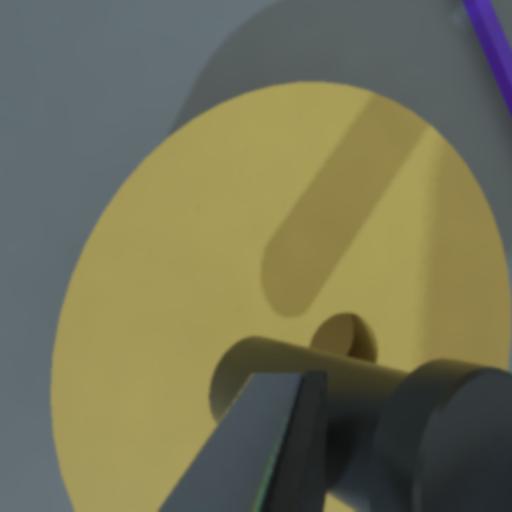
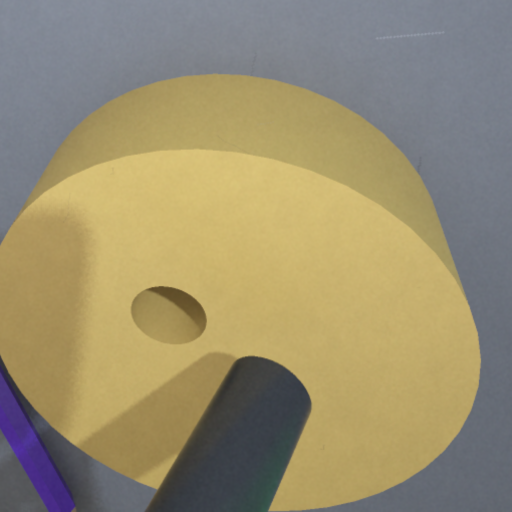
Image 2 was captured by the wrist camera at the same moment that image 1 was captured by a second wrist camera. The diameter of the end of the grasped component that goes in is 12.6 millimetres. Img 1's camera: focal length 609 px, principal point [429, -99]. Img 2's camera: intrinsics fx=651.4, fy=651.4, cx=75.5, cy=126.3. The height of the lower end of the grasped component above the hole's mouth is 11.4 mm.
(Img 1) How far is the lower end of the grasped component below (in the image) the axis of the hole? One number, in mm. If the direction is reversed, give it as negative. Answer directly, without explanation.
1.4
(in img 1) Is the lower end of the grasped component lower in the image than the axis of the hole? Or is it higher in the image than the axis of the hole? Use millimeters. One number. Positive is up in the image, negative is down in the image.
-1.4
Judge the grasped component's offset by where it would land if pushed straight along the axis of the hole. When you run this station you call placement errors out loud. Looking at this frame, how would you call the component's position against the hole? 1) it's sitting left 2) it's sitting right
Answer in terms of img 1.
1
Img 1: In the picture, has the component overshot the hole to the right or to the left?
It has overshot to the left.
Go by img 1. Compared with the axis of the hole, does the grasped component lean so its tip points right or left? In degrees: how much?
Left, 19°
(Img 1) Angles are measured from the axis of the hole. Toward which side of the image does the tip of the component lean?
Left
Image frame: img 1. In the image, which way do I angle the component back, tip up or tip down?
Tip up
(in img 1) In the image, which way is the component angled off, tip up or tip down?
Tip down
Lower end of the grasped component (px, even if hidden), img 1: [246, 382]
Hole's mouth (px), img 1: [343, 354]
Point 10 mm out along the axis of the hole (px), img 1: [351, 365]
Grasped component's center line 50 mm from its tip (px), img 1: [420, 453]
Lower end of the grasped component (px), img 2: [271, 385]
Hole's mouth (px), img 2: [168, 316]
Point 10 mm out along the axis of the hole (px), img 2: [158, 360]
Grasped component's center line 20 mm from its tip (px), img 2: [216, 493]
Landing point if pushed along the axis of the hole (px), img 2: [272, 330]
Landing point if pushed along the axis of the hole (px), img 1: [245, 369]
